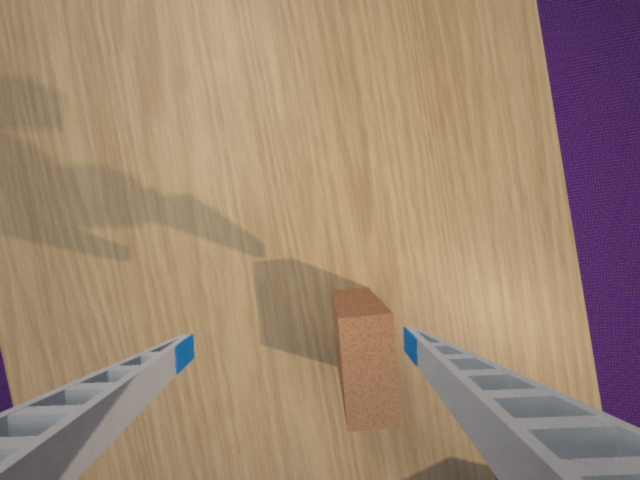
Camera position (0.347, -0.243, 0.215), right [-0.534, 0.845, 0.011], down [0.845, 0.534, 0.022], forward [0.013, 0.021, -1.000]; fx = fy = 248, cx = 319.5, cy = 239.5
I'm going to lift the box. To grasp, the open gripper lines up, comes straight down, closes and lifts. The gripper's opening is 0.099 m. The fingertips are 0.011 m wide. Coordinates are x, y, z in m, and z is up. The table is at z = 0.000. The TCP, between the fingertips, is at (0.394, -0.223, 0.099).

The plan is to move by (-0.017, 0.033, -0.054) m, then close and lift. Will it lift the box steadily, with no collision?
Yes

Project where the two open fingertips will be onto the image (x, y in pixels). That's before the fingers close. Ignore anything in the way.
(287, 315) and (429, 310)
